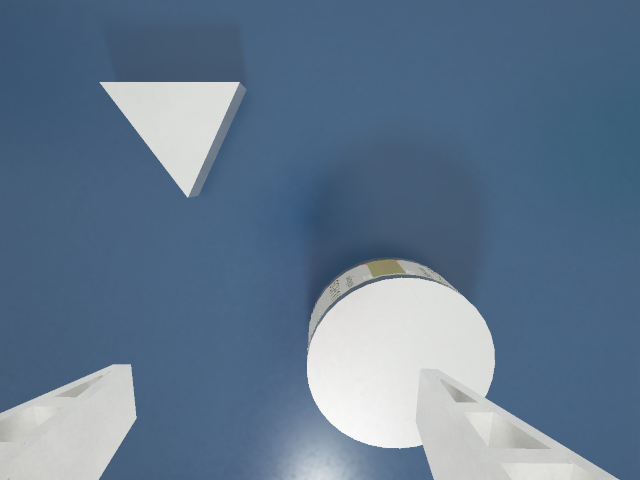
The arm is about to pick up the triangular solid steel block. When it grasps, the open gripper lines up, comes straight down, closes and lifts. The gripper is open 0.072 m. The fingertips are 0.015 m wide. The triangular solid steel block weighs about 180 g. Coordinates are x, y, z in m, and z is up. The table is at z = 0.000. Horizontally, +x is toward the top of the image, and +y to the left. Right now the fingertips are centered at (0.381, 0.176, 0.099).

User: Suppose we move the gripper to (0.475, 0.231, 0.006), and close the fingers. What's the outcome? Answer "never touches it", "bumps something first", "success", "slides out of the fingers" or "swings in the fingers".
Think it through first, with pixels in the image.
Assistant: Open fingertips: (97, 84) and (253, 87)
Their height above the table: 0.006 m
Way in: clear.
The fingers overlap it by 0.009 m from their tips.
Width at the pads: 0.060 m
Once gripped, the pads press on it head-on.
Weight: about 180 g
Center of mass: (182, 124), 0.015 m horizontally from the middle of where it's gripped
The pads can hold that.
Answer: success

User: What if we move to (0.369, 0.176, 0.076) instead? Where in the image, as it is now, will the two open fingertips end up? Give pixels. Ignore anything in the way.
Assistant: (175, 379) and (395, 382)

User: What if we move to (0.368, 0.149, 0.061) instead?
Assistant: (266, 359) and (461, 362)

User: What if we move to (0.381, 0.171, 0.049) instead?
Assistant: (213, 312) and (397, 315)
